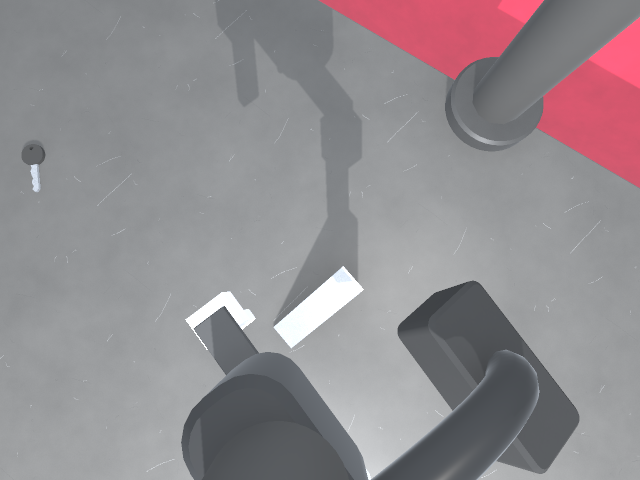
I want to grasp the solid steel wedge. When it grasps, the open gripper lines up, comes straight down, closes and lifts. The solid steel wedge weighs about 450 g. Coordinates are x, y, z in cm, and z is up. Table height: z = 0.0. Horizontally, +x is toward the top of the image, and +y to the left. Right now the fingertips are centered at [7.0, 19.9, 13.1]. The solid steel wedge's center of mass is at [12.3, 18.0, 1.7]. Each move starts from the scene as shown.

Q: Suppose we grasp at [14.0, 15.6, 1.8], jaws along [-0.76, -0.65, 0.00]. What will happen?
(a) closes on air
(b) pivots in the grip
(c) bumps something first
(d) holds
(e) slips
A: d

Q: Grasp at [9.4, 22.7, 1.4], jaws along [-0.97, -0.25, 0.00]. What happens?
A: The fingers miss it, and close on air.

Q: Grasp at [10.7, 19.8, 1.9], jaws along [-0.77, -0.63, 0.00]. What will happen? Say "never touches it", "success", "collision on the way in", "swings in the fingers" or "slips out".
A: success

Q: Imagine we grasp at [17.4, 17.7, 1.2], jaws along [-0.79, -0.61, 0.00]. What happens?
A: It slips out as the fingers close.

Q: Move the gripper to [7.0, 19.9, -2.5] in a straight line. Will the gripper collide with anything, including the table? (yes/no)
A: yes

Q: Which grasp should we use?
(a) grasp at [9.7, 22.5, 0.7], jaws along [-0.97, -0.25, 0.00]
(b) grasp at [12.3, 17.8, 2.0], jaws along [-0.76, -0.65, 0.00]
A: (b)

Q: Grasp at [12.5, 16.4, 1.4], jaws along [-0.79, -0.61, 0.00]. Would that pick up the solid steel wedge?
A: Yes

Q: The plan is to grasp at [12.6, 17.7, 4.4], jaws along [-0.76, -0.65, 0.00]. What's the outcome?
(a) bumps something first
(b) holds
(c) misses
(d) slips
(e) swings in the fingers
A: c

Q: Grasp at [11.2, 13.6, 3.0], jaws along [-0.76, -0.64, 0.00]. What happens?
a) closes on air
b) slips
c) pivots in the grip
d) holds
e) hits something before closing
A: b

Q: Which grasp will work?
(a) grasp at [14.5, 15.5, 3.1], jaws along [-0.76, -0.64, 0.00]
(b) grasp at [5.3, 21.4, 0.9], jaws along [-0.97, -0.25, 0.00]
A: (a)

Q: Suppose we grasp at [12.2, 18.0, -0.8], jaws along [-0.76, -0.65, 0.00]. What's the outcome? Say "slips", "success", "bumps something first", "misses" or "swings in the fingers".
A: bumps something first
